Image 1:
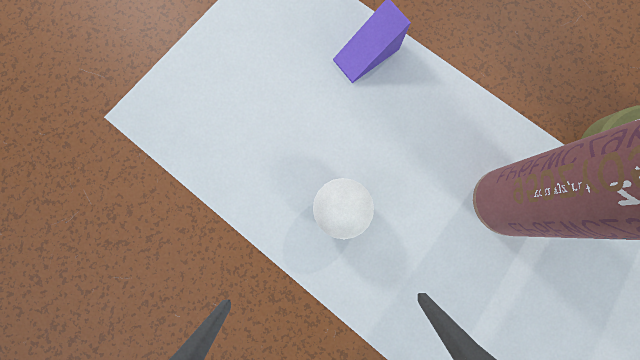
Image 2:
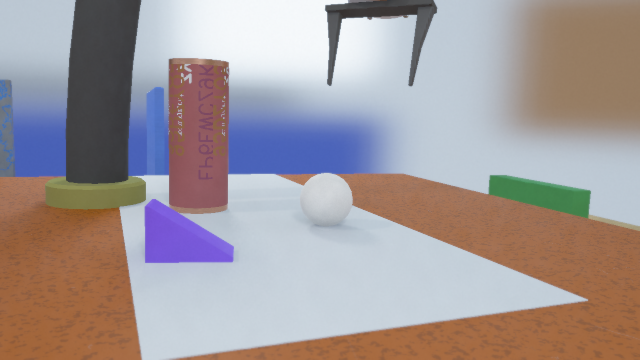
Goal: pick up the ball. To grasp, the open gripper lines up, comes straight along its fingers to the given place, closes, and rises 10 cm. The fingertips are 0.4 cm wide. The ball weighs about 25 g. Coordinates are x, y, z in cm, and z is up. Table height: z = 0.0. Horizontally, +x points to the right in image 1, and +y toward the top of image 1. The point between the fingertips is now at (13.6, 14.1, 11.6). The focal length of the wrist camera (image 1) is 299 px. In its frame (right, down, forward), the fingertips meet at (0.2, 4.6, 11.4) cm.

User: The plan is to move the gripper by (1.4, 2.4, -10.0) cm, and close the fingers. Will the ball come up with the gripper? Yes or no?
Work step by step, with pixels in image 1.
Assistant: Open fingertips: (292, 235) and (390, 232)
Their height above the table: 1.5 cm
Way in: clear.
The fingers overlap it by 1.4 cm from their tips.
They only catch its edge, so the first finger pushes it aside.
Answer: No

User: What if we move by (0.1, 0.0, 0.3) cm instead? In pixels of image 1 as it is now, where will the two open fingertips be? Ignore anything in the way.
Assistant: (229, 305) and (421, 299)

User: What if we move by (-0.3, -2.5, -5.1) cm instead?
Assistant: (252, 331) and (385, 326)

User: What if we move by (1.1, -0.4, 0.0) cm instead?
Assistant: (258, 315) and (446, 308)

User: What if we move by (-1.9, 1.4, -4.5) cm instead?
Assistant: (222, 256) and (354, 251)

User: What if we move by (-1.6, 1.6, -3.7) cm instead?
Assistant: (223, 252) and (362, 247)

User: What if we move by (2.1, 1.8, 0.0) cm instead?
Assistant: (286, 256) and (469, 250)
